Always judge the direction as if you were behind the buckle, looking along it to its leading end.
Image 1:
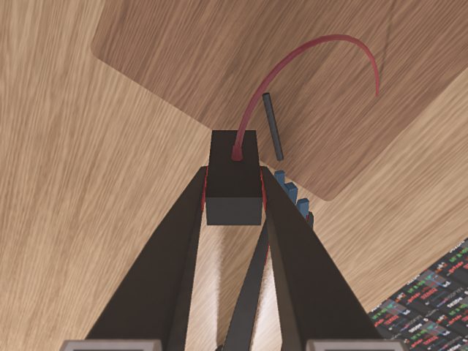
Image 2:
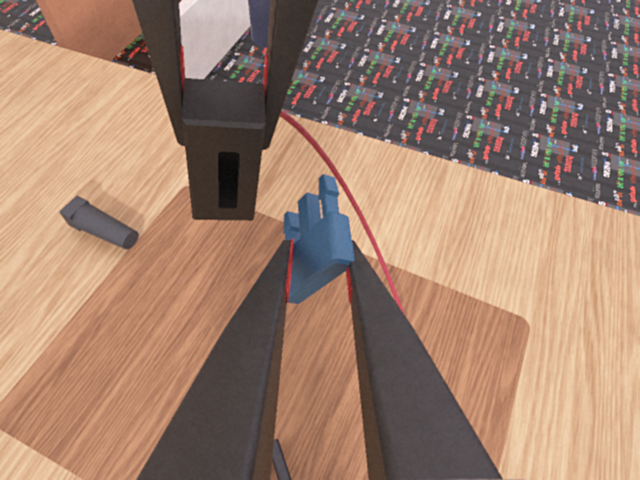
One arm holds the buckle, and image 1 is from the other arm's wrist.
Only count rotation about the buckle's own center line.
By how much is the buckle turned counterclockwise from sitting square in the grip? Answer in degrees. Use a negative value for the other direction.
-31
